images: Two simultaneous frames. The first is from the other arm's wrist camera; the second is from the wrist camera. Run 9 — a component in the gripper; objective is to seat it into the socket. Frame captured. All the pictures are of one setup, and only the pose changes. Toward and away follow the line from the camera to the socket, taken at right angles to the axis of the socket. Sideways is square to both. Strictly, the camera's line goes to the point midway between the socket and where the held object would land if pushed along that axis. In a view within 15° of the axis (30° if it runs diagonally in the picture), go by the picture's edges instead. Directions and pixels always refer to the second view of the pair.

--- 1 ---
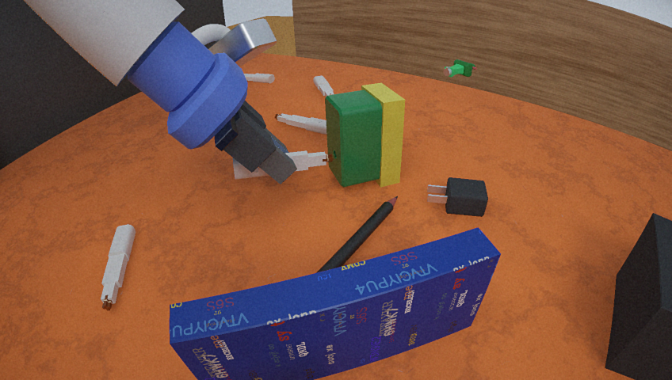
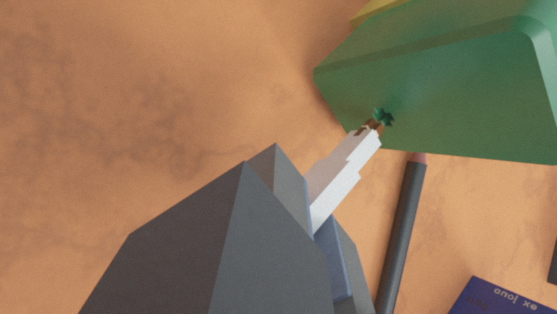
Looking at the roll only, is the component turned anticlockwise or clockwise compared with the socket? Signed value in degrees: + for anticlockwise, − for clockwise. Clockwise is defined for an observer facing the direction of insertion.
1

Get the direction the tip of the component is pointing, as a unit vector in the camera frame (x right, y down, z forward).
[0.66, -0.64, 0.38]

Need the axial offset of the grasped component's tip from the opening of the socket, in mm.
2.9 mm

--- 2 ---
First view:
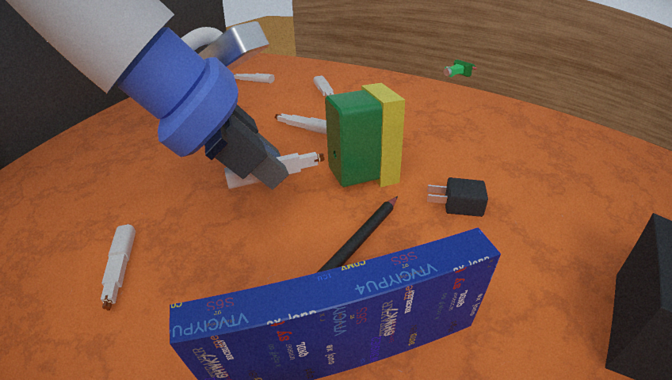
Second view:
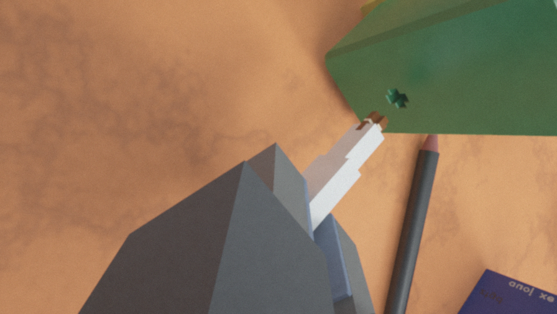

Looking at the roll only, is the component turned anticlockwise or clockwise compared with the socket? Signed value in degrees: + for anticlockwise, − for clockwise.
0

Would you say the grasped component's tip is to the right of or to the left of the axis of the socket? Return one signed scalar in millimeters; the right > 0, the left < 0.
0.0

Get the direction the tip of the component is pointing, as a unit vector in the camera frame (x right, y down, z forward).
[0.67, -0.68, 0.29]

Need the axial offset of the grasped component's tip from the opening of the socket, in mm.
9.7 mm

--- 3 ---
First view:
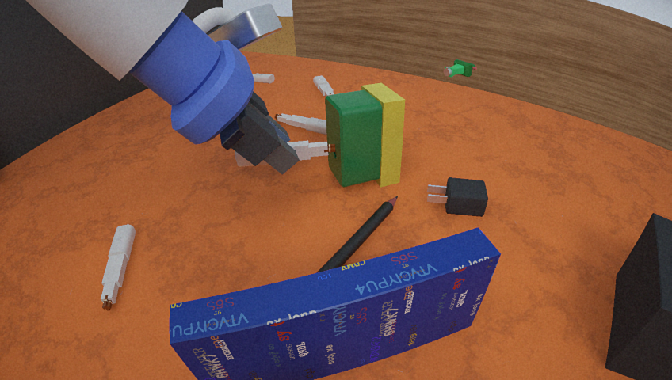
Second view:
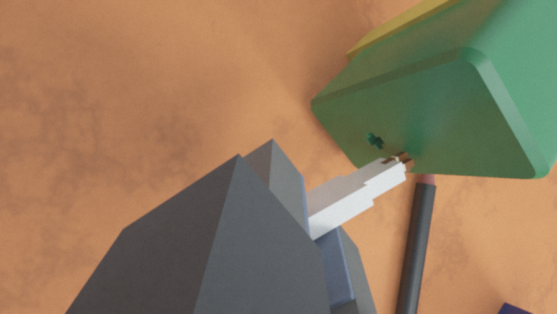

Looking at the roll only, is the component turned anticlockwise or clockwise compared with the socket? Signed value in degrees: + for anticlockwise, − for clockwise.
-7

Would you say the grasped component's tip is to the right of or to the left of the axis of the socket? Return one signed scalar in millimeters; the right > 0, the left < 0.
11.5

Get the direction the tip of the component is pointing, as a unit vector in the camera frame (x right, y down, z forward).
[0.86, -0.40, 0.30]

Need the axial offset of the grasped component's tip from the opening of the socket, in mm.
1.8 mm

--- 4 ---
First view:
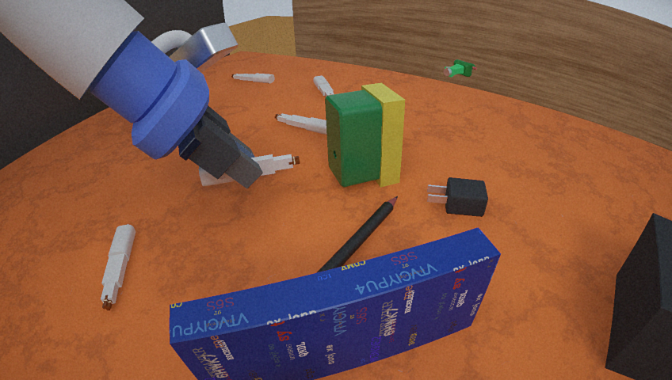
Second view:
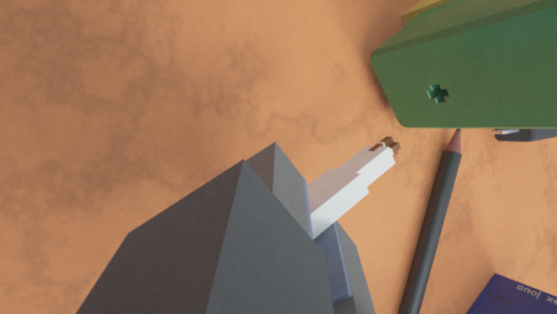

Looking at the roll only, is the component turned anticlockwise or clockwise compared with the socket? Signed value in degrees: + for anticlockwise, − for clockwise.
0

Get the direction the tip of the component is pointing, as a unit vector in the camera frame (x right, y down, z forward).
[0.77, -0.52, 0.36]

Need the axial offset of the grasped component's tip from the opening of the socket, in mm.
29.6 mm
